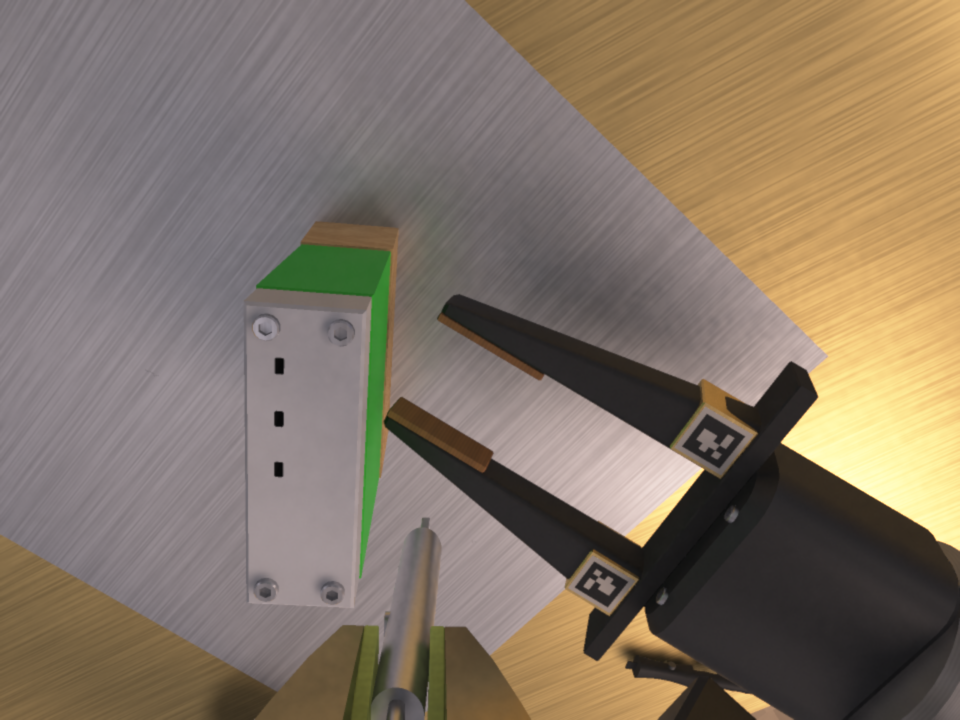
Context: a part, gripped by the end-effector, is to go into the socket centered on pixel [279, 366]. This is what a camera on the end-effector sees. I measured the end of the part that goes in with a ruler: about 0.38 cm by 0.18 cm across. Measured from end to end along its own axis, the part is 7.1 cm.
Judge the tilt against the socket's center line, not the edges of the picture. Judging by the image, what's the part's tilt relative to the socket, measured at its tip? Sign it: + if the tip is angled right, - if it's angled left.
4°

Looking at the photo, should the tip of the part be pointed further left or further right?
It should be pointed further left.

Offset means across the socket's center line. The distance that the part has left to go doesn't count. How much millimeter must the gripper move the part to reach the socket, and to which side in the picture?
40.9 mm to the left

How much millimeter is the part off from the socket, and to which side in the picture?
40.9 mm to the right

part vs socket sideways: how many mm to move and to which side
40.9 mm, left

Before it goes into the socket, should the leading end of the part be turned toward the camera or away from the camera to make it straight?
toward

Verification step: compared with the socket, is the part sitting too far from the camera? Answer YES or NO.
YES

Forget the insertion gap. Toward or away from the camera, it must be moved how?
Toward the camera
